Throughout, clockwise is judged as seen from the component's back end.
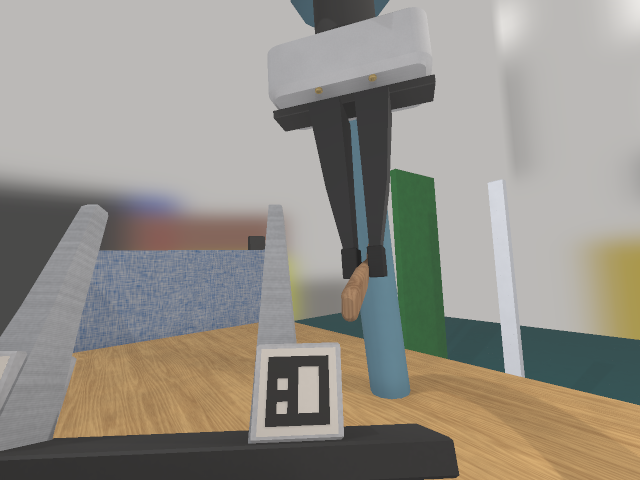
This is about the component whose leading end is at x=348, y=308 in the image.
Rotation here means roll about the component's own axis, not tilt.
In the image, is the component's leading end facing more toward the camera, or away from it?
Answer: Toward

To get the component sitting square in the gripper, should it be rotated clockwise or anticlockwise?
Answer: Clockwise
